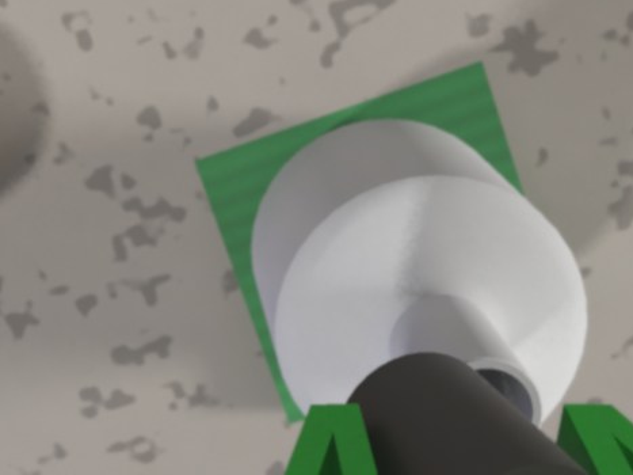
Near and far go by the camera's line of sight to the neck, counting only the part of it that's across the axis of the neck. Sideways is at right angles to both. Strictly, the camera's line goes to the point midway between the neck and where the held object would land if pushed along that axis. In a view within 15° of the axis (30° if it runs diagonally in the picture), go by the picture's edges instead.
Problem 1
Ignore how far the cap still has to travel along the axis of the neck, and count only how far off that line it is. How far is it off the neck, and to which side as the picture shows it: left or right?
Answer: 7.3 mm to the left
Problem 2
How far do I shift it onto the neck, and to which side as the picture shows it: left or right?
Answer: 7.3 mm to the right
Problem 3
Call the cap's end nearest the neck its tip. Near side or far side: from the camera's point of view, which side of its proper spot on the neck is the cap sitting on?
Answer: Near side
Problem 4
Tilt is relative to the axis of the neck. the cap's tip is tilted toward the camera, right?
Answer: yes
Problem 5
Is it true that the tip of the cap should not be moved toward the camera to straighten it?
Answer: Yes
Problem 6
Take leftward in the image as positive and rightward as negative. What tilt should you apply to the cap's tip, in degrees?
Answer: -10°
